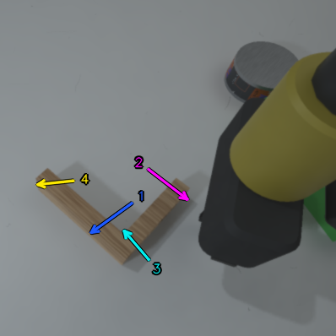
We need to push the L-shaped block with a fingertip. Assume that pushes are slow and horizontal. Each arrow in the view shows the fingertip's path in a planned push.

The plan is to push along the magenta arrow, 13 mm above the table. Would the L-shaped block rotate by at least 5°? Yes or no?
Yes
